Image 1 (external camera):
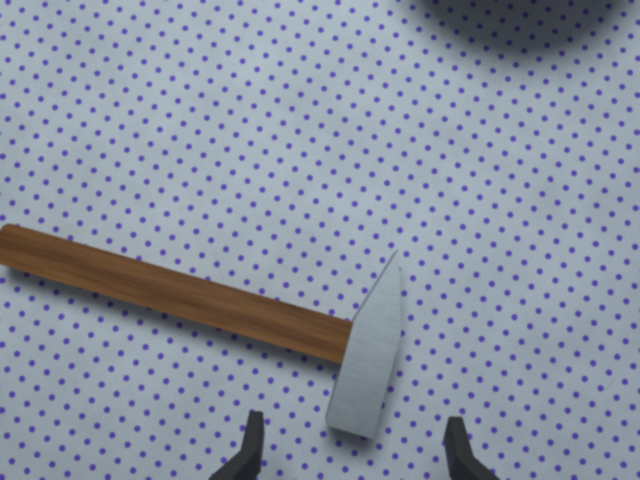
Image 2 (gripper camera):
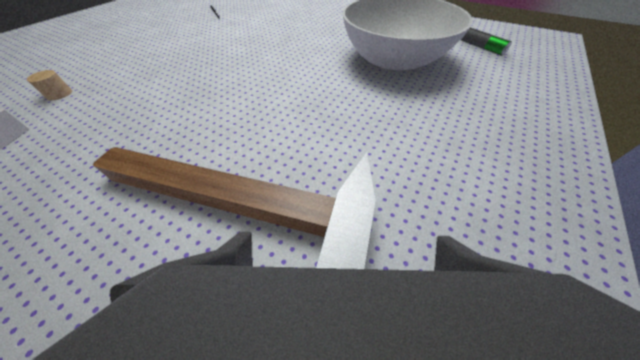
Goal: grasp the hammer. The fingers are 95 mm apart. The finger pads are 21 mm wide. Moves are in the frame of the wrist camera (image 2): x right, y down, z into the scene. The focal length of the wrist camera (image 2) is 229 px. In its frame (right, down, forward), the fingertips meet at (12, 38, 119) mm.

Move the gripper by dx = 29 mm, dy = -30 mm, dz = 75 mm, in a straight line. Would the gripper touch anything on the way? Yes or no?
Yes

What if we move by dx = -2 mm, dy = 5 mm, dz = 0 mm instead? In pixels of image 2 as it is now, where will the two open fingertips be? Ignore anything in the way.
(248, 260) and (430, 264)

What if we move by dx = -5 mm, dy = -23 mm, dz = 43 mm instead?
(263, 199) and (397, 201)
